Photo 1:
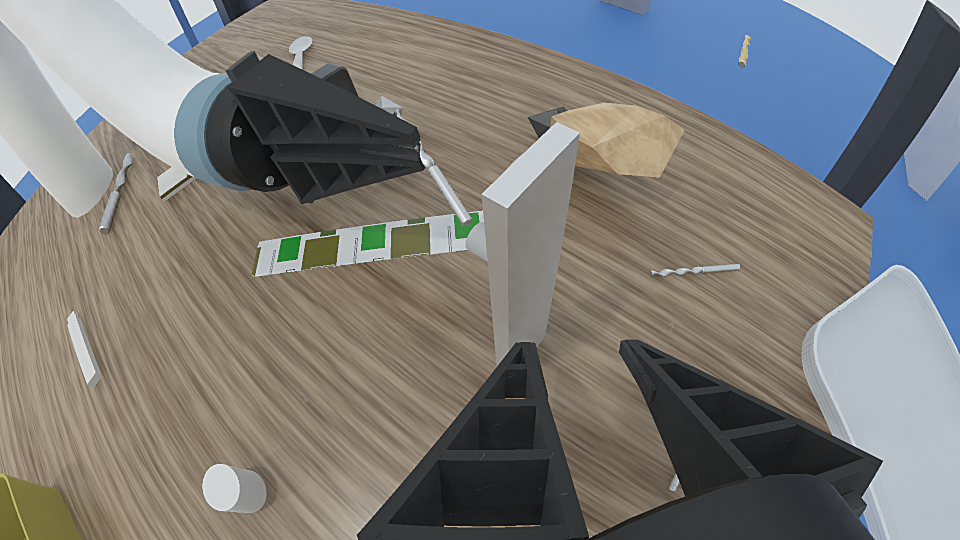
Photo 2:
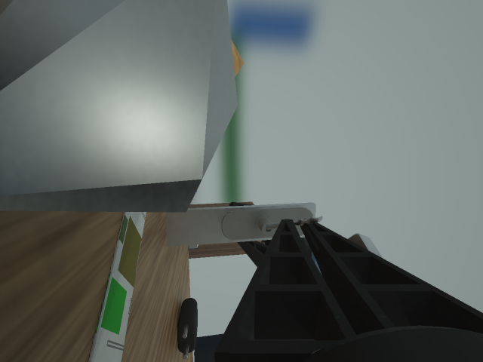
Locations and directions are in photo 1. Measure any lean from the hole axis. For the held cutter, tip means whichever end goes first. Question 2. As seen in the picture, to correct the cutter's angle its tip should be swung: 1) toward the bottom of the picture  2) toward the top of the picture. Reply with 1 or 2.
2
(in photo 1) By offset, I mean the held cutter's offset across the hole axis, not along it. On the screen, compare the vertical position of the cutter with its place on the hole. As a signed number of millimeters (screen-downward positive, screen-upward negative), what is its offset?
-2.4 mm
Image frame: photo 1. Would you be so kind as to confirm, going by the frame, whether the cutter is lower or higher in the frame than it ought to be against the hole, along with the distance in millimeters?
Higher, 2.4 mm
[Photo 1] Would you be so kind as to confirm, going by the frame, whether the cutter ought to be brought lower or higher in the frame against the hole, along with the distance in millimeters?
Lower, 2.4 mm
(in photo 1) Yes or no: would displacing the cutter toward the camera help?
Yes
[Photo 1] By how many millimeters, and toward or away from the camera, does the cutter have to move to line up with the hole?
4.2 mm toward the camera.
